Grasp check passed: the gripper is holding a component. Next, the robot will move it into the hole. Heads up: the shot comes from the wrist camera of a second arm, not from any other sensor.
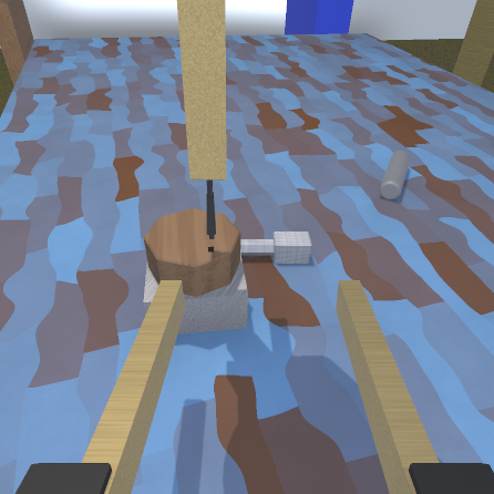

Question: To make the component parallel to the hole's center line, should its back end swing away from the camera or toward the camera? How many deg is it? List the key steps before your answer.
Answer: If it were straight, the component would be seen about 52° from end-on
It's seen about 52° from end-on
Its back end leans 52 - 52 = 0°
So: 0°

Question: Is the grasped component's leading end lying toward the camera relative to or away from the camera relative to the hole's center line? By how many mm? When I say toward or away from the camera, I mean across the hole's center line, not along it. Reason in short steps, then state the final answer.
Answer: Lower end at x=211, y=236, hole at x=211, y=249
Gap along the axis ≈ 10.6 mm
Pushed straight in, it lands at x=212, y=251
Its miss has a component of 2.2 px toward the camera
Scale that way ≈ 1.12 px/mm
Offset = 2.2 / 1.12 = 2.0 mm
So: 2.0 mm toward
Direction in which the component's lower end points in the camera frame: [-0.05, 0.76, 0.64]
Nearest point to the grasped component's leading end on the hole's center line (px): x=210, y=234
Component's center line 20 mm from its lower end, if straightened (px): x=210, y=206
